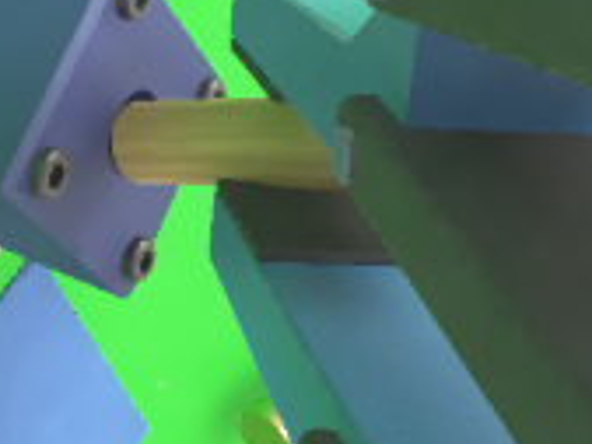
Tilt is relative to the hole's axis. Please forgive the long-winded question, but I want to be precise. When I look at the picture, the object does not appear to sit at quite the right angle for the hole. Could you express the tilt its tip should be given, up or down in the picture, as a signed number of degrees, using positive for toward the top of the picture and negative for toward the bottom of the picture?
+13°
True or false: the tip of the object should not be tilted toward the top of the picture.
False
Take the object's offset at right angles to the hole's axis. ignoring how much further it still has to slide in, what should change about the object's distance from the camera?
make it farther
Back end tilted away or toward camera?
toward
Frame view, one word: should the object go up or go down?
up
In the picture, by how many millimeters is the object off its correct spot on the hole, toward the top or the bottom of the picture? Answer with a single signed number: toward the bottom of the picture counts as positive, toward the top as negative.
+1.3 mm
